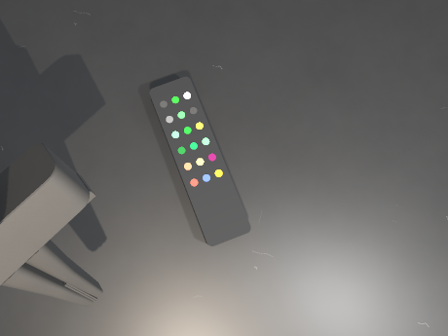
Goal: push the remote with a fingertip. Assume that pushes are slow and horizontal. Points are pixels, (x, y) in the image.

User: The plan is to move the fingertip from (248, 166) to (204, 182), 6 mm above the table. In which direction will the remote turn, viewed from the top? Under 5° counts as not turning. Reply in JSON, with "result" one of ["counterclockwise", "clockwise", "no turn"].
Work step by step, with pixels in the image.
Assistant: In the image, it goes mostly left.
The center of mass is at (198, 159).
The push's line passes below the center of mass.
Pushing left, below the center of mass, turns it clockwise.
Answer: {"result": "clockwise"}
